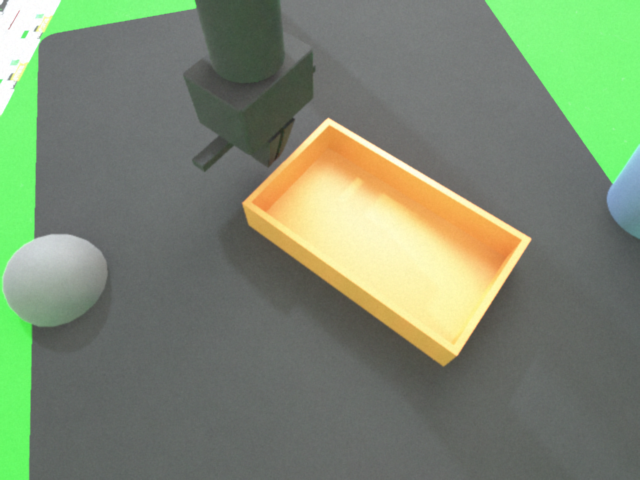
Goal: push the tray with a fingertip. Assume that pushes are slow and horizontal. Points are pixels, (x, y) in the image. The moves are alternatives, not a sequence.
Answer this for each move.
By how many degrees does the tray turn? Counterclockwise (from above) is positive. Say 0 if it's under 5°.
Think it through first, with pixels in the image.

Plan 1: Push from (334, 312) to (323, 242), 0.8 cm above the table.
Center of mass: (379, 235)
Looking along the push, its line passes 3.8 cm left of the center of mass.
Pushing on the left turns it clockwise.
Answer: -15

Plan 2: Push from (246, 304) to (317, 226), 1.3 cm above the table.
Center of mass: (379, 235)
Looking along the push, its line passes 3.6 cm left of the center of mass.
Pushing on the left turns it clockwise.
Answer: -14

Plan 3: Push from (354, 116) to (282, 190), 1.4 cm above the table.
Center of mass: (379, 235)
Looking along the push, its line passes 7.2 cm right of the center of mass.
Pushing on the right turns it counterclockwise.
Answer: 33
